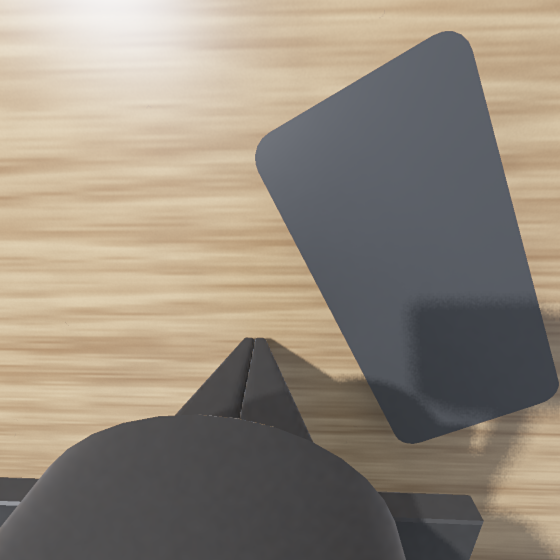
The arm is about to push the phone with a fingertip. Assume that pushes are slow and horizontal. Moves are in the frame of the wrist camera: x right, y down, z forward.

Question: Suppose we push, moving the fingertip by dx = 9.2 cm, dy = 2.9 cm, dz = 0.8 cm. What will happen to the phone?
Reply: It slides, and turns counterclockwise by about 20° (seen from above).

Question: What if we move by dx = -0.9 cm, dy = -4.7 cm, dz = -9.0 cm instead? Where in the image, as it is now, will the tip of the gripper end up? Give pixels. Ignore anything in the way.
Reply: (151, 180)
